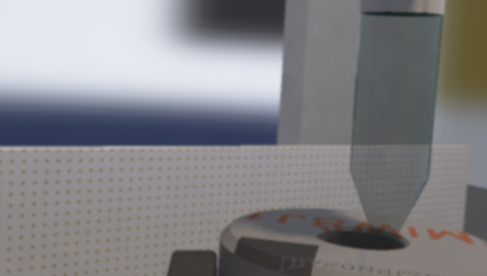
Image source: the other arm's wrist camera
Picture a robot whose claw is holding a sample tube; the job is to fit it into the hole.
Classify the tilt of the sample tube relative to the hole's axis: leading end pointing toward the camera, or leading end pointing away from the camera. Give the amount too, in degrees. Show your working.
If it were straight, the sample tube would be seen about 77° from end-on
It's seen about 71° from end-on
Its rear end leans 77 - 71 = 6° toward the camera, so its leading end points away from the camera
Final answer: away, 6°

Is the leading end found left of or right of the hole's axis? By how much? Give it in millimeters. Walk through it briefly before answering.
Leading end at (383, 239), hole at (360, 237)
Gap along the axis ≈ 0.3 mm
Pushed straight in, it lands at (383, 241)
Its miss has a component of 23.8 px right
Scale that way ≈ 4.62 px/mm
Offset = 23.8 / 4.62 = 5.2 mm
Final answer: right, 5.2 mm

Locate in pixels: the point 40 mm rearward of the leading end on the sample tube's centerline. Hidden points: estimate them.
(397, 57)

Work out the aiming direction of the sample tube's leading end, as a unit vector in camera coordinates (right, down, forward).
[-0.04, 0.99, 0.14]

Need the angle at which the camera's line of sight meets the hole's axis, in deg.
77°

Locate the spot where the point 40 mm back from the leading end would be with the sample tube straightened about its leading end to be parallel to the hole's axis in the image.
(396, 58)
